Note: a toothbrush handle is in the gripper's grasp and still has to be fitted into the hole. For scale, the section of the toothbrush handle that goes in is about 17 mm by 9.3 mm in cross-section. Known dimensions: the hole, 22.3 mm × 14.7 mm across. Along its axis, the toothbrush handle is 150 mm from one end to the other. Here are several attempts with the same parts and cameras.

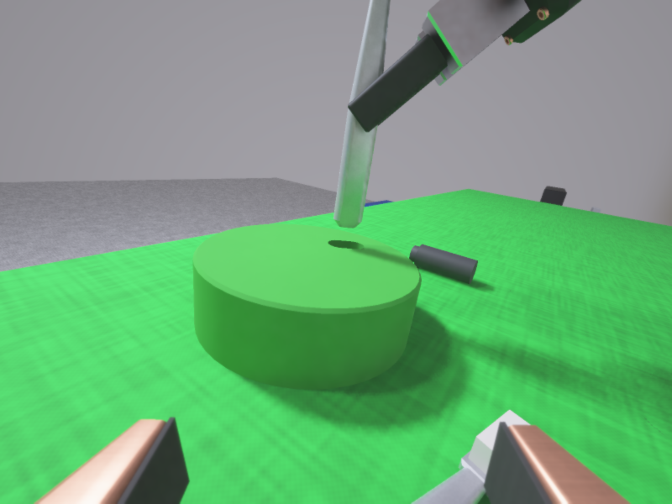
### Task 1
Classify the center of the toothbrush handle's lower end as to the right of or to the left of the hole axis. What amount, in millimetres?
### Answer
left, 1.2 mm
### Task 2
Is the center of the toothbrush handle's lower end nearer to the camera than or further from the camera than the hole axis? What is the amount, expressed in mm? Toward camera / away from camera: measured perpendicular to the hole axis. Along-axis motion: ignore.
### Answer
nearer, 1.5 mm
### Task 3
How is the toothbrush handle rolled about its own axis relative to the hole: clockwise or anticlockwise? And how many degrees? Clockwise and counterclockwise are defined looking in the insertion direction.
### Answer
0°
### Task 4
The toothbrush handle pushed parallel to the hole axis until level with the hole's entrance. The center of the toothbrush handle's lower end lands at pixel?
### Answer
[344, 244]
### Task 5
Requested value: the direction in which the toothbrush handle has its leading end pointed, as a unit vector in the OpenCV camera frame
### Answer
[-0.13, 0.94, 0.33]

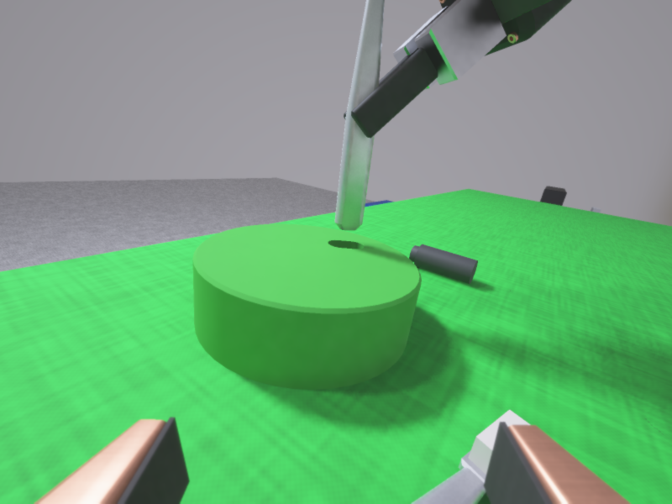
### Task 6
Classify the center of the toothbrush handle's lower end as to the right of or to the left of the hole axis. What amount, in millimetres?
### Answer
left, 0.3 mm
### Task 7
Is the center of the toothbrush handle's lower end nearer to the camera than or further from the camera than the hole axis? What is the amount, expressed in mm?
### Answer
further, 2.2 mm
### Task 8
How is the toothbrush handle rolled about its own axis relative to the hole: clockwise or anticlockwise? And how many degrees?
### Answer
anticlockwise, 4°
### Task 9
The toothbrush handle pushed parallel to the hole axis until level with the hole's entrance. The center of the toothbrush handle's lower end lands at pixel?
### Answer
[345, 243]
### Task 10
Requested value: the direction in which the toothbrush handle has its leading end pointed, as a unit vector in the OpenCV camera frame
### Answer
[-0.10, 0.94, 0.32]

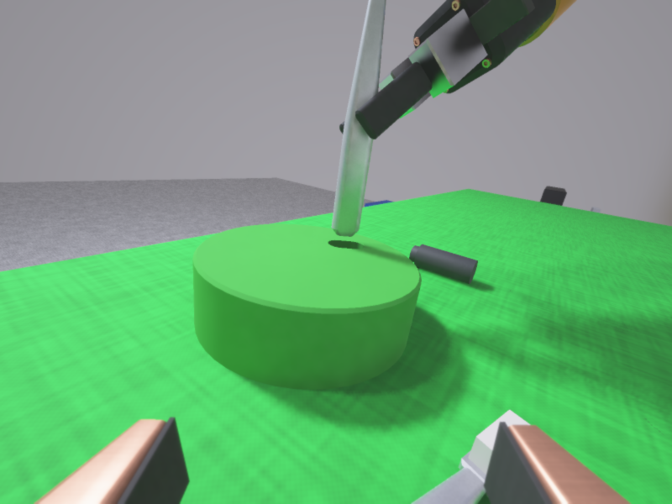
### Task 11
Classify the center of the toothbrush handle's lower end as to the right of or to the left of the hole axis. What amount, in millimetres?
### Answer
left, 1.9 mm
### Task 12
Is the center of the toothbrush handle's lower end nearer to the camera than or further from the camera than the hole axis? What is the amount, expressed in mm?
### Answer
further, 1.7 mm
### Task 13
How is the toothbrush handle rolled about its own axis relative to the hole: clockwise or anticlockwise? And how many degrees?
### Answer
0°
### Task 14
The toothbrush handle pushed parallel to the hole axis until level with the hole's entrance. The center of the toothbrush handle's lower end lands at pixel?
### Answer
[343, 243]
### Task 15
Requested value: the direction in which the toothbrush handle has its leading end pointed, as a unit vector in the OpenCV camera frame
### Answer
[-0.13, 0.94, 0.33]
